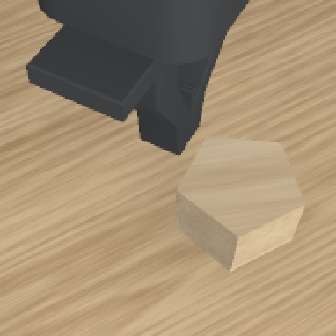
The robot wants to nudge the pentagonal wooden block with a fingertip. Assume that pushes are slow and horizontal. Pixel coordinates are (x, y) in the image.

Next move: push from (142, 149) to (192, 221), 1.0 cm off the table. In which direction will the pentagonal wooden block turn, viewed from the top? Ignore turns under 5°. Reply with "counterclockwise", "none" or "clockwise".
counterclockwise
